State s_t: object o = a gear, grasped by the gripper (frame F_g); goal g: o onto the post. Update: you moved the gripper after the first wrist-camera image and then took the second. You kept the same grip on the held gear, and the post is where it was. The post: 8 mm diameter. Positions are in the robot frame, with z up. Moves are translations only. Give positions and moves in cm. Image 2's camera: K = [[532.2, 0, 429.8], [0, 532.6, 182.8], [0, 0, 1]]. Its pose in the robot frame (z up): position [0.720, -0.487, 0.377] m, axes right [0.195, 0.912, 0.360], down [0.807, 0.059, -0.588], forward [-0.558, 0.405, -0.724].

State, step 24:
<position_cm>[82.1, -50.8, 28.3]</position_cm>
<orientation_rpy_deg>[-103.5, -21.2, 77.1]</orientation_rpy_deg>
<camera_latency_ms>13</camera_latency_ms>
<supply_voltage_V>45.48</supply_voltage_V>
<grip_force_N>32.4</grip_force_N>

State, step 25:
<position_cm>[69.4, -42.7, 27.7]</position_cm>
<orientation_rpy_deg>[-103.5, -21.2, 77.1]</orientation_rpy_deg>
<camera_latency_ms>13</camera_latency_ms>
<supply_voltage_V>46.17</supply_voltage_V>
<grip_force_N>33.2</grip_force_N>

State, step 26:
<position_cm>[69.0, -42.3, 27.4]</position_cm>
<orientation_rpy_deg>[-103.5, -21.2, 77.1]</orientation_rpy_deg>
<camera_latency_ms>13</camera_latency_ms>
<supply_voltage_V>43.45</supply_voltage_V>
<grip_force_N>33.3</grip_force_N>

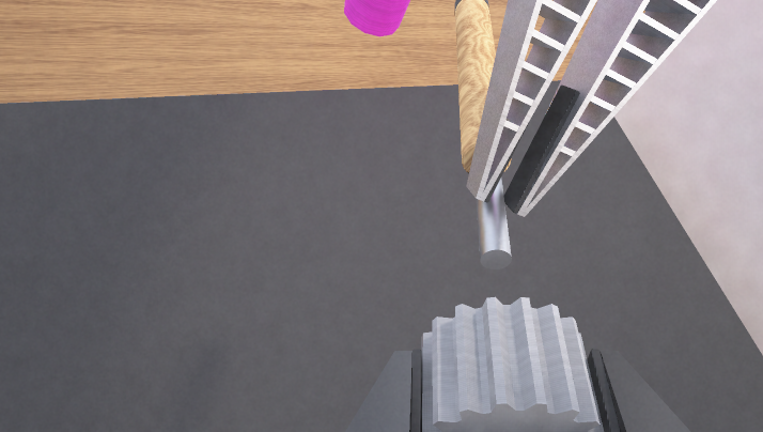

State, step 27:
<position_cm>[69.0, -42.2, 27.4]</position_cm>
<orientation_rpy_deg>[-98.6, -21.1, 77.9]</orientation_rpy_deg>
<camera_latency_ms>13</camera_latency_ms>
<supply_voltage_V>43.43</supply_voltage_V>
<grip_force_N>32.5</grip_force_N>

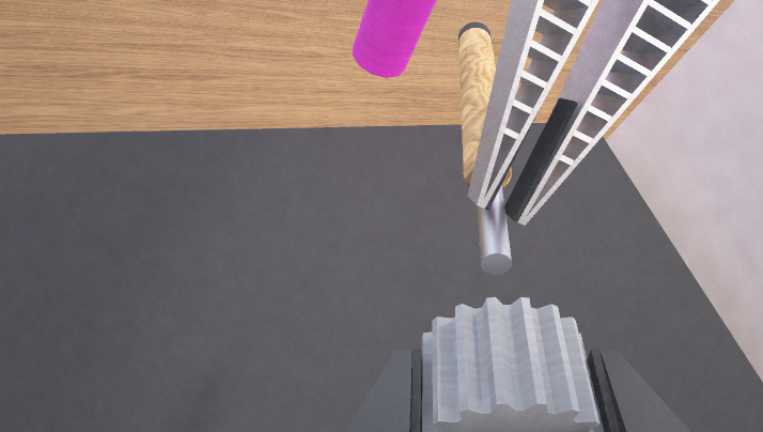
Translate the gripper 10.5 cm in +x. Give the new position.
[79.5, -42.2, 27.4]

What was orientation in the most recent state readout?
[-98.6, -21.1, 77.9]
